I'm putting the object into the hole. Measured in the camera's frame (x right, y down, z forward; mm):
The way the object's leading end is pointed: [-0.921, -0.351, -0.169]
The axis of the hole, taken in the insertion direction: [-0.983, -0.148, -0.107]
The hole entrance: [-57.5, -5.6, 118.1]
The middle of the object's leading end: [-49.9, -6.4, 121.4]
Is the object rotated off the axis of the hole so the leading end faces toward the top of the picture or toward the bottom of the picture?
Up
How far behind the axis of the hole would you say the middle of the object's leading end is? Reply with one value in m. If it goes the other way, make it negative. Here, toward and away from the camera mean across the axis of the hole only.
0.002
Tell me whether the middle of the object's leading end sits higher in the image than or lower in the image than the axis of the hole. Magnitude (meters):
0.002 m higher
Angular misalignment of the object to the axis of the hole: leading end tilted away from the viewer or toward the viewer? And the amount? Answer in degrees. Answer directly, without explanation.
4 degrees toward
